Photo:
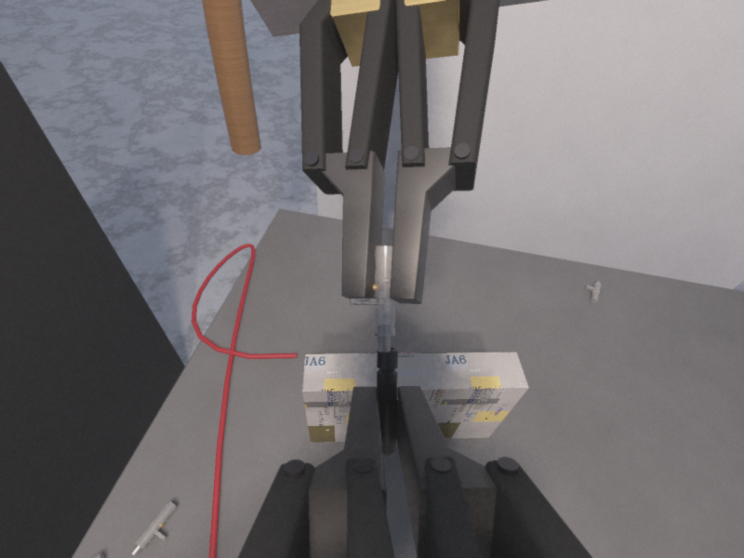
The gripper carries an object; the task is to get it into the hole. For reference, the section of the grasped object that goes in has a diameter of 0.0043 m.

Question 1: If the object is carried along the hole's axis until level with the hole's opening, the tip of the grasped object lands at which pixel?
[383, 351]

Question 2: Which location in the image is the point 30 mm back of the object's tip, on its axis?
[385, 258]

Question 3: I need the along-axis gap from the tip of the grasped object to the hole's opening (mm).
0.2 mm

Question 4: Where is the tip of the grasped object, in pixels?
[384, 350]

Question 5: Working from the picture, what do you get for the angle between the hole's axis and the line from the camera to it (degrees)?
77 degrees

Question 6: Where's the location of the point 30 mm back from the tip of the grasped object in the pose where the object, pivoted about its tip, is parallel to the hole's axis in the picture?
[385, 258]

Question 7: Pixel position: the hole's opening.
[387, 348]

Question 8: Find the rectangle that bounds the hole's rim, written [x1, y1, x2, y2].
[380, 347, 394, 350]

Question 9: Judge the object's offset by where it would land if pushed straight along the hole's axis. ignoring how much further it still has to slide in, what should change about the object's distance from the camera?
make it farther

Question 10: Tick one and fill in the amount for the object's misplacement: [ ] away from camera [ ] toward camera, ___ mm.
Toward camera, 3.7 mm

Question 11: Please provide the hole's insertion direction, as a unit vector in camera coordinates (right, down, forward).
[-0.02, 1.00, 0.04]

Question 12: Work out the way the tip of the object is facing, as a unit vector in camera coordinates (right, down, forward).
[-0.02, 1.00, 0.04]

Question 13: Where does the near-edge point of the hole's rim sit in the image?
[387, 350]

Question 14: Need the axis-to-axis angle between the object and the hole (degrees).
0 degrees
